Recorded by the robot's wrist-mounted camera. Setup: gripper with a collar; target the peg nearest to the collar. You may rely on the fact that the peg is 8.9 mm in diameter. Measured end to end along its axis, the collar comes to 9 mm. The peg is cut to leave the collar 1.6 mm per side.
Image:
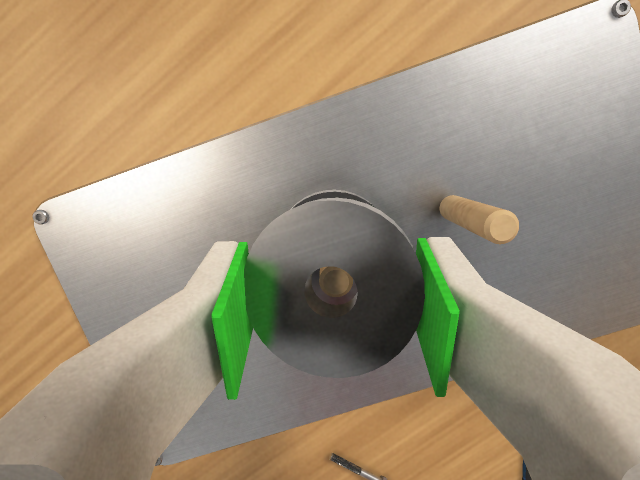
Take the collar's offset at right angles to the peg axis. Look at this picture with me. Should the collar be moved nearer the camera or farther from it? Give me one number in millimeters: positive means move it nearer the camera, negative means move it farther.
-1.7 mm
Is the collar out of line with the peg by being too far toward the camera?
Yes
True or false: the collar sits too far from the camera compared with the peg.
False
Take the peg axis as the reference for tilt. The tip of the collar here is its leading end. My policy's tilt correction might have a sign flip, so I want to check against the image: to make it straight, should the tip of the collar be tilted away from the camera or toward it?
The tip should be tilted toward the camera.
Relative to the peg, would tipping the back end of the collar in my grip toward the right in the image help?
Yes
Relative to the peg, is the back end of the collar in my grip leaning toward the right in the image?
No
